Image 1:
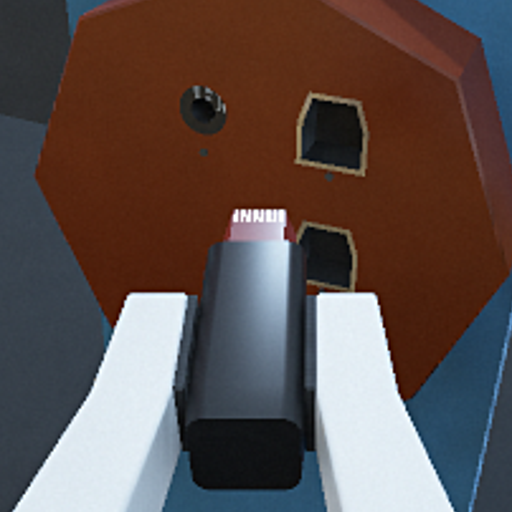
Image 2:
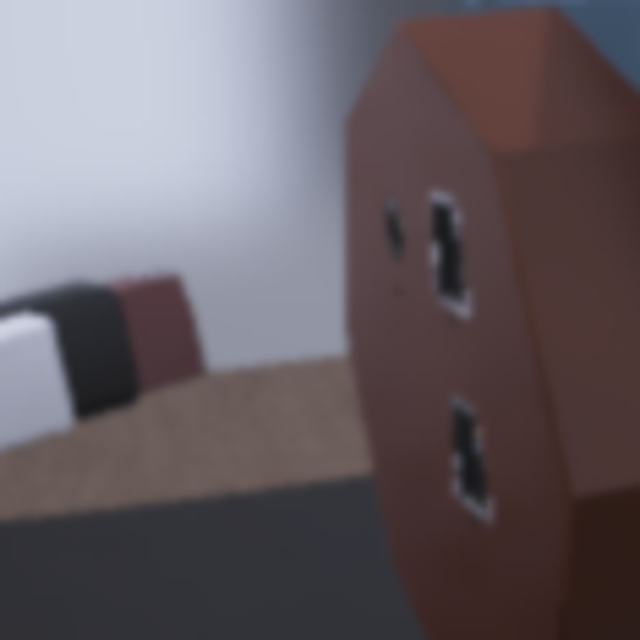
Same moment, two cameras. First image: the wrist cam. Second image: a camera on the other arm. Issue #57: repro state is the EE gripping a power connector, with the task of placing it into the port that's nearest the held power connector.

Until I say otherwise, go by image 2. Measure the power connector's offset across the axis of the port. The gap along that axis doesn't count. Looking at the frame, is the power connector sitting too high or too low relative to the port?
Too low

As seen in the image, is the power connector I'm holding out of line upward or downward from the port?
downward

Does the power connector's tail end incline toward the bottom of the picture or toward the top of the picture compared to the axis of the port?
down

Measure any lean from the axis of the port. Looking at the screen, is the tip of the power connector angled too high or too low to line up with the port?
Too high

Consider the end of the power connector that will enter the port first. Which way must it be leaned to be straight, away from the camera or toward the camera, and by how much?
Toward the camera, 17°

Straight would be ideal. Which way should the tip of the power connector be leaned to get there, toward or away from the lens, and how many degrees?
Toward the lens, 17°

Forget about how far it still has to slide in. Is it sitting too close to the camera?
No

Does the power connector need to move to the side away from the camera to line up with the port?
No
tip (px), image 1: (260, 241)
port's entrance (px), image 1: (332, 134)
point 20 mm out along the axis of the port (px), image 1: (303, 172)
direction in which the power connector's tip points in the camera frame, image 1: [0.00, -0.66, 0.75]
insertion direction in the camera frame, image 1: [0.31, -0.55, 0.77]
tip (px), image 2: (177, 320)
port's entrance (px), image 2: (447, 251)
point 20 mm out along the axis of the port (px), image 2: (316, 269)
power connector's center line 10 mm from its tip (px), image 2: (115, 338)
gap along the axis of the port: 41.0 mm
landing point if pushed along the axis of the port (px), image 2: (448, 284)
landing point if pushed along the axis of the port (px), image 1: (326, 154)
